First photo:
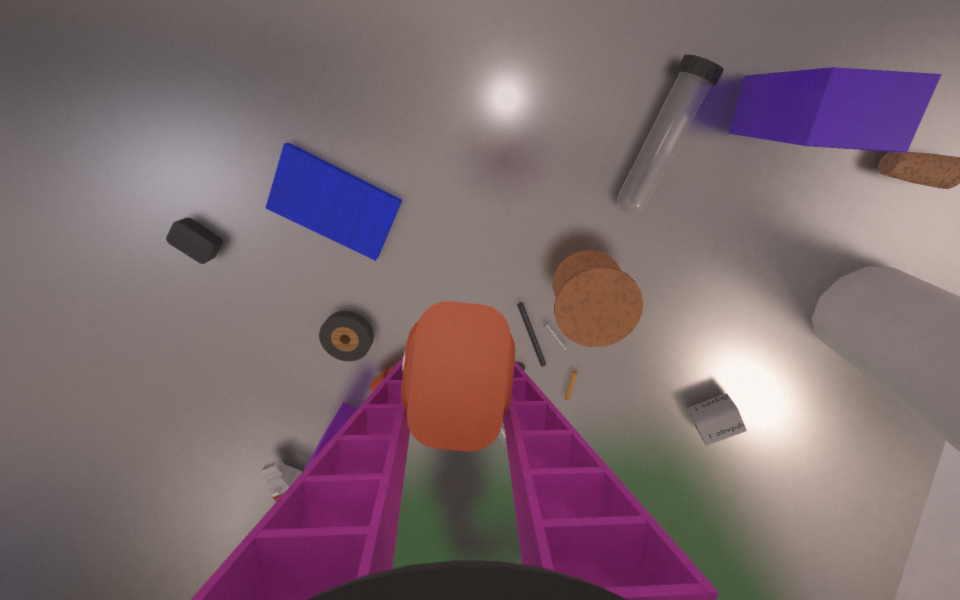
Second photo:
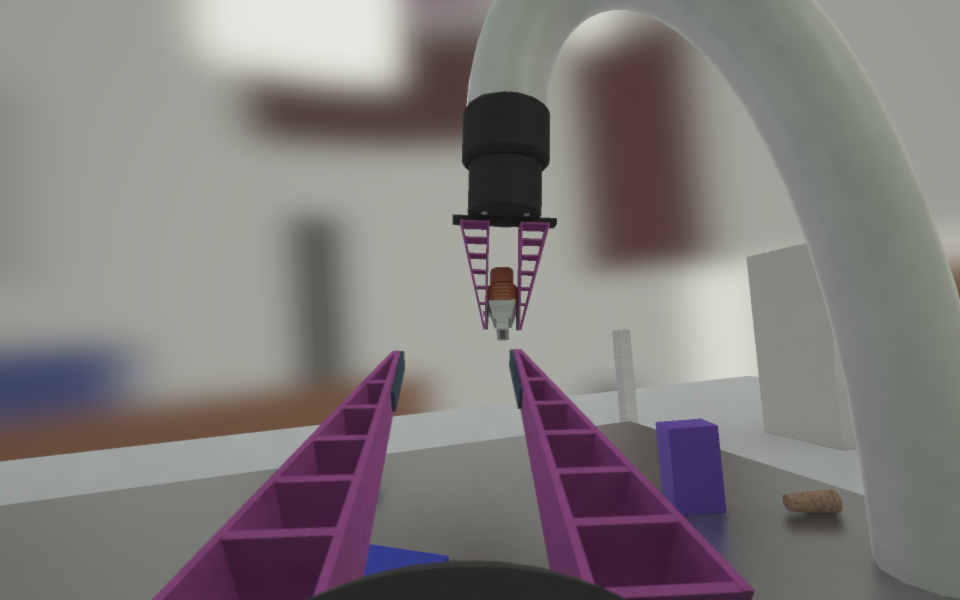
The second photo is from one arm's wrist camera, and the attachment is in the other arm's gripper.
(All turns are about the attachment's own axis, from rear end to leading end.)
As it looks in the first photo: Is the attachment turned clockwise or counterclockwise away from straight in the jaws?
clockwise

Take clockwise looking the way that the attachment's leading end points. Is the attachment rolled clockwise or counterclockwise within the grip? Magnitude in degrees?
clockwise, 6.5 degrees

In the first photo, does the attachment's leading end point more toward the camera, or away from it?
away
